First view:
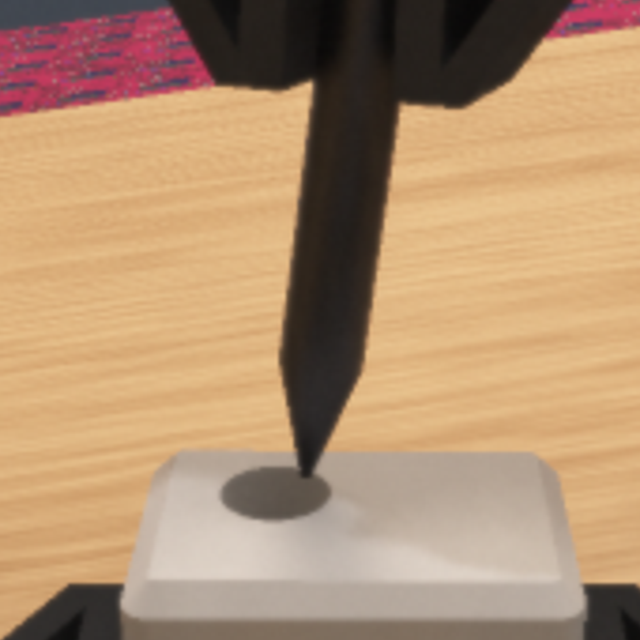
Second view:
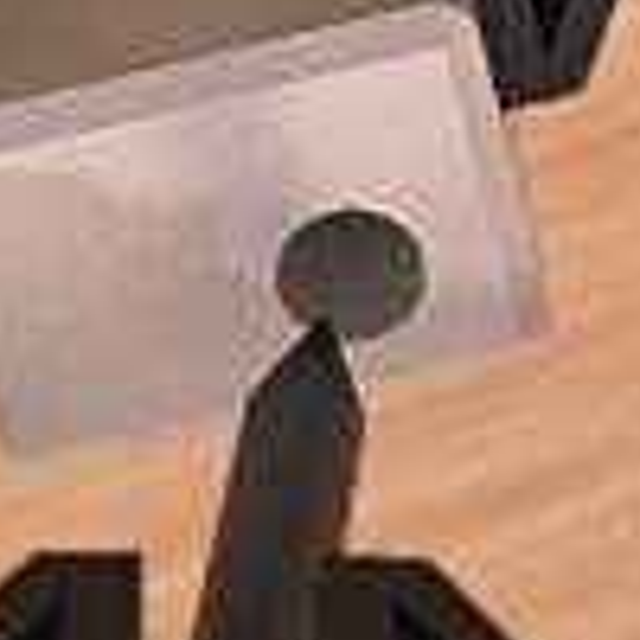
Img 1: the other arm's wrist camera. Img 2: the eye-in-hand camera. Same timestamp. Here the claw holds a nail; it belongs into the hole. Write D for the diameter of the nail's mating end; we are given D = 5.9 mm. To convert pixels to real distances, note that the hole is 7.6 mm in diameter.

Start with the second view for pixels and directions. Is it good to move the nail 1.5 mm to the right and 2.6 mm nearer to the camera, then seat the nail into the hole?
No. Swing the nail's back end 7° to the right, pivoting on its tip. Then make that move, and guide it straight in.
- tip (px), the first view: (305, 475)
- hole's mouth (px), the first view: (275, 492)
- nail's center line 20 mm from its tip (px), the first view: (341, 213)
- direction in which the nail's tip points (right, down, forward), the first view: [-0.15, 0.94, 0.31]
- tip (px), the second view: (323, 324)
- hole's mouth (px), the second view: (351, 275)
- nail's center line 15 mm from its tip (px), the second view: (289, 494)
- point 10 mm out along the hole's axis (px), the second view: (355, 384)
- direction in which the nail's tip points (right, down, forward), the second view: [0.08, -0.33, 0.94]
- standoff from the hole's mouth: 0.2 mm
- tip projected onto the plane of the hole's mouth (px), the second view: (323, 323)
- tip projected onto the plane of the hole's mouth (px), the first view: (305, 476)
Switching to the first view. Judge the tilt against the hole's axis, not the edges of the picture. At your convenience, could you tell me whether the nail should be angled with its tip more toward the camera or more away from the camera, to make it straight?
Toward
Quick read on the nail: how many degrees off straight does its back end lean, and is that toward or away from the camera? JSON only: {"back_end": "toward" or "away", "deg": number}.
{"back_end": "toward", "deg": 2}
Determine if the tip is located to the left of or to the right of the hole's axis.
right
